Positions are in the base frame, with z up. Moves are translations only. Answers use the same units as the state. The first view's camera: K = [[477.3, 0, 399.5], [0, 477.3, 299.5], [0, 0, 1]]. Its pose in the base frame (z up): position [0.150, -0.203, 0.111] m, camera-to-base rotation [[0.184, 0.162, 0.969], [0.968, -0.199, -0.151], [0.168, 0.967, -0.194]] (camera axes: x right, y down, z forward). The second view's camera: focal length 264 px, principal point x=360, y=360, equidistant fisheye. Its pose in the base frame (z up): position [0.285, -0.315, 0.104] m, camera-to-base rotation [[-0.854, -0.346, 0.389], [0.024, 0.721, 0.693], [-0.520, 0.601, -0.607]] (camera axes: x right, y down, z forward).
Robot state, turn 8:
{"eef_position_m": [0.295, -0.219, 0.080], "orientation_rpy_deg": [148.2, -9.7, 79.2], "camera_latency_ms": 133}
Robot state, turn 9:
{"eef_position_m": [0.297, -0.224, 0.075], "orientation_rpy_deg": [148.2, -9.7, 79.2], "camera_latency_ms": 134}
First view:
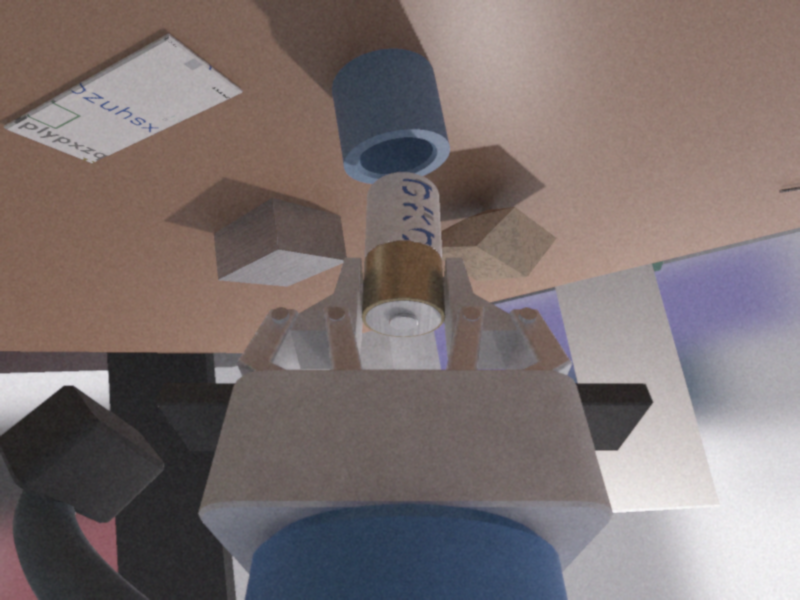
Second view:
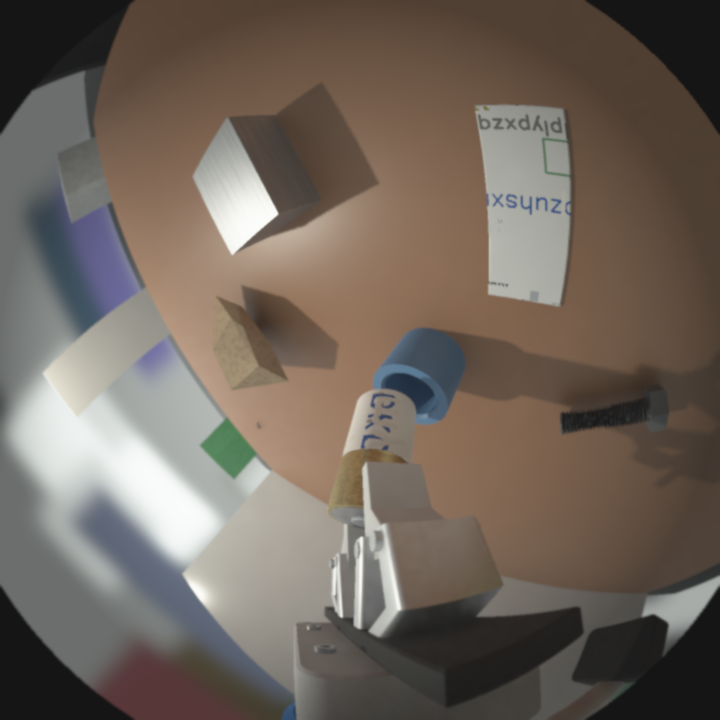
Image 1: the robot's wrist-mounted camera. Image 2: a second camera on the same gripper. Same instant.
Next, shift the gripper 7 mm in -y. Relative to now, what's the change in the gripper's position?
[0.000, -0.007, 0.000]

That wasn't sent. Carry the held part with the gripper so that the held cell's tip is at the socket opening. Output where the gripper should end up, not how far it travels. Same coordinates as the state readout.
[0.291, -0.223, 0.063]
